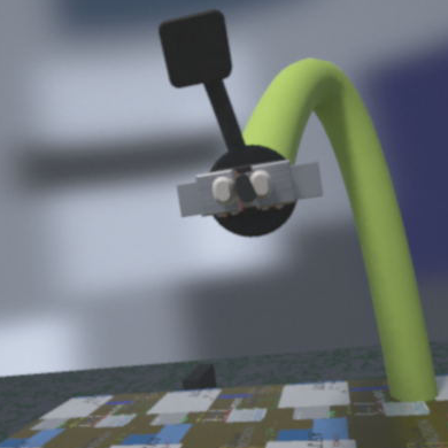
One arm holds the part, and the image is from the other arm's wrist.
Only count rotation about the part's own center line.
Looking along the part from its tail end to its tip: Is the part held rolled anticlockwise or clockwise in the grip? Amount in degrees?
clockwise, 16.3°
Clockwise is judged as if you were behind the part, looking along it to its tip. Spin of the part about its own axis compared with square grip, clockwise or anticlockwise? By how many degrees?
clockwise, 16.3°
